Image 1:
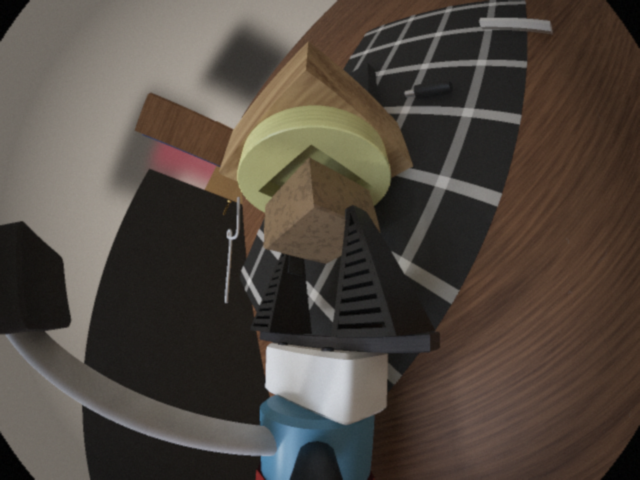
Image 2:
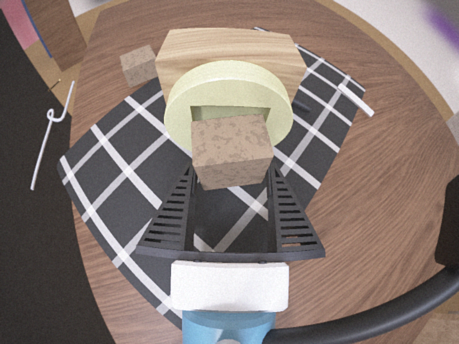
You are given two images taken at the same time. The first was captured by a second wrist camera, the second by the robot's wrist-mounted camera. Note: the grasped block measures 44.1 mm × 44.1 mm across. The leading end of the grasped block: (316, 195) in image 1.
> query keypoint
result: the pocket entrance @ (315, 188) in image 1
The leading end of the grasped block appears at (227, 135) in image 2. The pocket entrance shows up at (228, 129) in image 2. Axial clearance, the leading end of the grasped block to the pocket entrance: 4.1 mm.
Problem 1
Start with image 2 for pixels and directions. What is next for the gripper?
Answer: Tilt the grasped block's tail end 7 degrees to the left, pivoting on its leading end. Turn it 4 degrees clockwise, as seen from its tail end. Shift the grasped block 1.9 mm toward the viewer. Then push it straight in.

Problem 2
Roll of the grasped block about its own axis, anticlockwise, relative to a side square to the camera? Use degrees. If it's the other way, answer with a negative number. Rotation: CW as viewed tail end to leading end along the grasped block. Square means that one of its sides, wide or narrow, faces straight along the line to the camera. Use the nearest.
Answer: -4
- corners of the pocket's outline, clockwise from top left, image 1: (257, 191), (311, 144), (373, 187), (317, 217)
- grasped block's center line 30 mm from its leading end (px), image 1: (321, 240)
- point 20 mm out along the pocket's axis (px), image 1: (315, 217)
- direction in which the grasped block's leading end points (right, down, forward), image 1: [-0.09, -0.86, 0.50]
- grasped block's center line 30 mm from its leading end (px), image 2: (233, 175)
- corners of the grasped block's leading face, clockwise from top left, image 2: (192, 121), (260, 113), (253, 147), (201, 153)
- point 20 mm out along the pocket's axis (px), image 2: (229, 154)
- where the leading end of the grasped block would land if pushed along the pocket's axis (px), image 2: (227, 131)
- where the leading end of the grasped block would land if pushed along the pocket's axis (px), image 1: (316, 190)

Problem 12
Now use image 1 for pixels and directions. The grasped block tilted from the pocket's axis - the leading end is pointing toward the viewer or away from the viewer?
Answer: away
